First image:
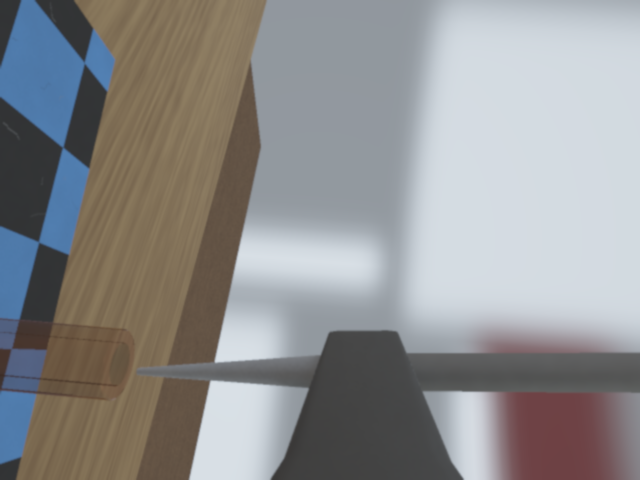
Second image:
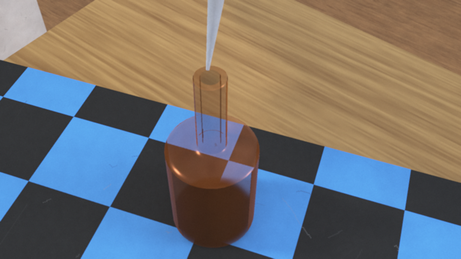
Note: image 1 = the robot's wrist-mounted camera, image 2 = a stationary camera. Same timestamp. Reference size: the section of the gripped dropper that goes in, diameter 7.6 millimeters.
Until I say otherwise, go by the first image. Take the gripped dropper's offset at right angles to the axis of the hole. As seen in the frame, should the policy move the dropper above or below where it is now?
Above
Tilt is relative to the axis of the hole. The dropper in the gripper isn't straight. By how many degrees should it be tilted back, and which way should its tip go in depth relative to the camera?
5°, tip toward the camera
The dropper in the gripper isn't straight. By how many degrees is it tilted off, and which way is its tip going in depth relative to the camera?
5°, tip away from the camera
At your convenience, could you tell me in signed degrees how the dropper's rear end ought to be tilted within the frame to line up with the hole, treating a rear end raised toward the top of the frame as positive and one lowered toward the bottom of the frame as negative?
-5°
